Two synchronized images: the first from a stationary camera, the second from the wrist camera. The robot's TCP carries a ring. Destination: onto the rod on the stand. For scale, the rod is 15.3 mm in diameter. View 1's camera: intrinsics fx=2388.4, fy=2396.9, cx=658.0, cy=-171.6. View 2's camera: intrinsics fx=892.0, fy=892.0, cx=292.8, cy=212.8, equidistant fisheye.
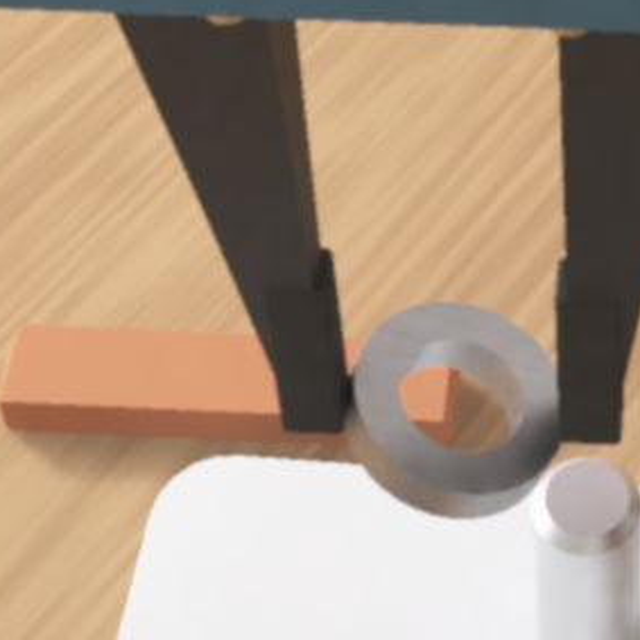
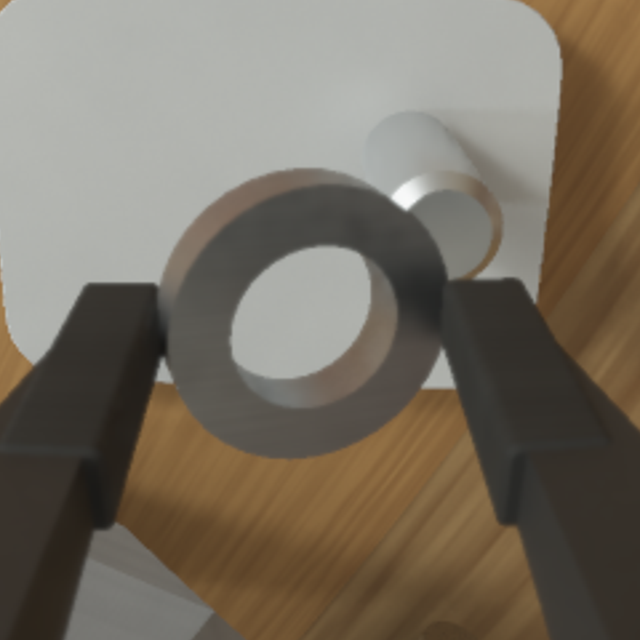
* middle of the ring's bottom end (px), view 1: [448, 422]
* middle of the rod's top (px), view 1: [587, 498]
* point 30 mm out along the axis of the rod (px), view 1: [585, 368]
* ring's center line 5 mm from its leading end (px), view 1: [459, 401]
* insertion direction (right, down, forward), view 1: [-0.01, 0.74, 0.68]
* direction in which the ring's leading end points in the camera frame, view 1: [-0.34, 0.70, 0.63]
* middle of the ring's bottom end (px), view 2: [294, 304]
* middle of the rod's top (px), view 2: [444, 235]
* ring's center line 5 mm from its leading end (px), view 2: [311, 324]
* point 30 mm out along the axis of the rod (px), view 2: [495, 352]
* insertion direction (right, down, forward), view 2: [0.01, -0.32, 0.95]
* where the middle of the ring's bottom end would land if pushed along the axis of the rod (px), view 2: [295, 242]
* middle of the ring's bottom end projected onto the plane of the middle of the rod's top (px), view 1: [454, 496]

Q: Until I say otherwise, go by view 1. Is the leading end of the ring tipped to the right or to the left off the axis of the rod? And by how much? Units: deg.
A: left, 19°

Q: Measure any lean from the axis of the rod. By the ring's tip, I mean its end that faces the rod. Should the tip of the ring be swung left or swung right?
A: It should be swung right.

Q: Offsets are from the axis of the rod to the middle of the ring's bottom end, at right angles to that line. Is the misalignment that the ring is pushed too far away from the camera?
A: Yes

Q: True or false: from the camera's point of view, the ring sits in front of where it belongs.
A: False

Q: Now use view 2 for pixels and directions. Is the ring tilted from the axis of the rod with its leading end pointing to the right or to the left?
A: left

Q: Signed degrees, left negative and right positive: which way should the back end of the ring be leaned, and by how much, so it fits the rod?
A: -19°

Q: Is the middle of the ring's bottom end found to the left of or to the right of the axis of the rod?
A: left

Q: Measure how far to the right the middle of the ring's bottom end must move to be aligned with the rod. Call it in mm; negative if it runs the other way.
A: 18
